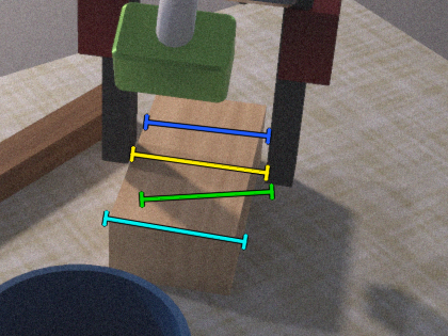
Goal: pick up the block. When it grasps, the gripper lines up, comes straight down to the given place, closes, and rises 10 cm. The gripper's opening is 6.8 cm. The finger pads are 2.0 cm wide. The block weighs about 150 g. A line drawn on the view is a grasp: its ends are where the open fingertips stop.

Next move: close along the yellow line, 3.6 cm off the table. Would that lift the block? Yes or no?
No
